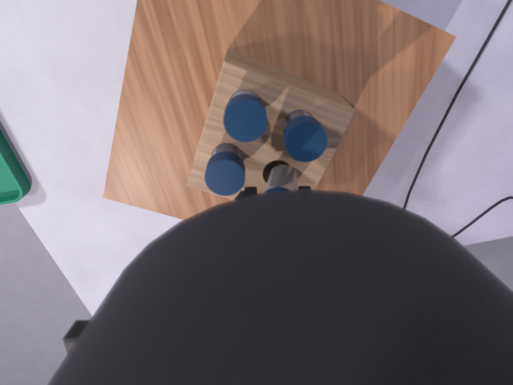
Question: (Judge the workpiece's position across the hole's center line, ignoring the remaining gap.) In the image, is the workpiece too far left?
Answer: No
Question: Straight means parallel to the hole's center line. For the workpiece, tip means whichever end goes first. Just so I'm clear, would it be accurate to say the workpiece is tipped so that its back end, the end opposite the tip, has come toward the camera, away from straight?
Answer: Yes
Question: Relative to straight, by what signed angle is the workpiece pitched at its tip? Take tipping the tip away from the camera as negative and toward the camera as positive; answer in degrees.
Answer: -6°
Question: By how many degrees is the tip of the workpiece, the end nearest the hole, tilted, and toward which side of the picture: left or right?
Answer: 8° to the right
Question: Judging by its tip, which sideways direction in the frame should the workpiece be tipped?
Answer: Left
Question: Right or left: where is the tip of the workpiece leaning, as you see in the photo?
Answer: right
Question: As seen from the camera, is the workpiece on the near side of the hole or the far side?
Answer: far
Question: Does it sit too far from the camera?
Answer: Yes.
